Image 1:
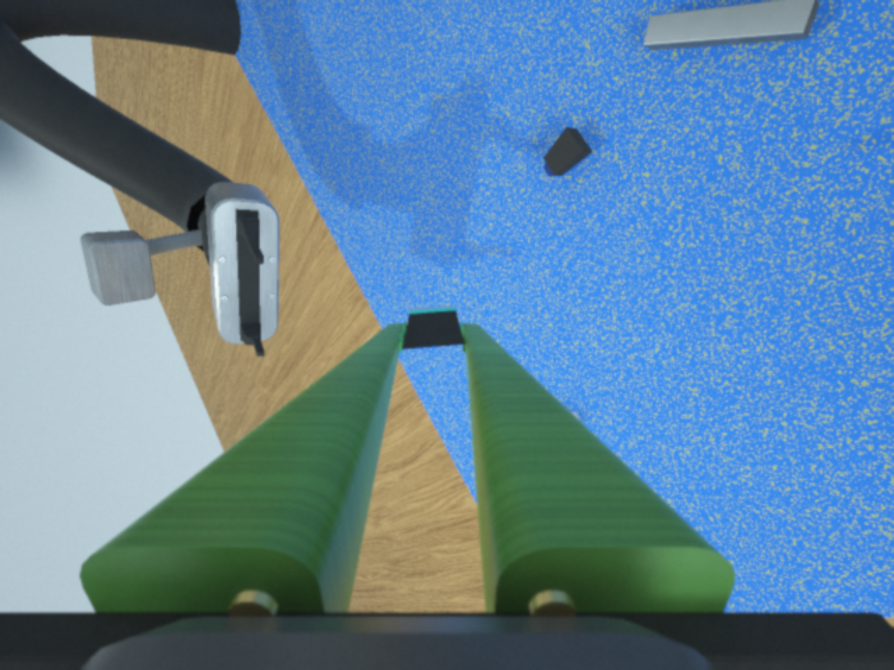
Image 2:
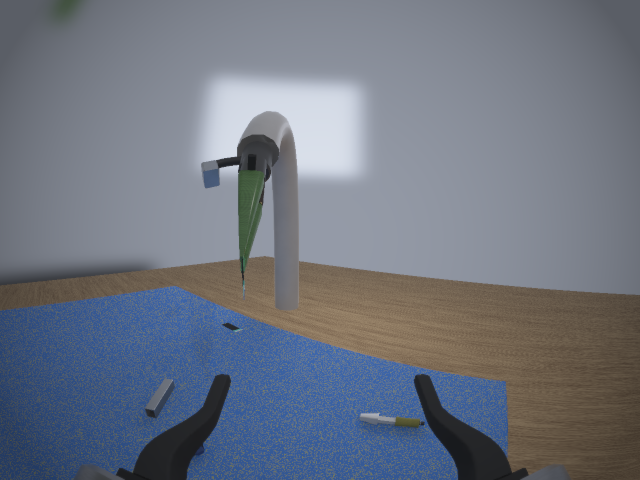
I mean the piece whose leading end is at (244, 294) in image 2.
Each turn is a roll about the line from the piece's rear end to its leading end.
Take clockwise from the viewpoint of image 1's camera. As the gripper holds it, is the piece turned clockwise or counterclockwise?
Counterclockwise
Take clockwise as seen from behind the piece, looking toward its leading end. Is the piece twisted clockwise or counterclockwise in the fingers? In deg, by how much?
4° counterclockwise
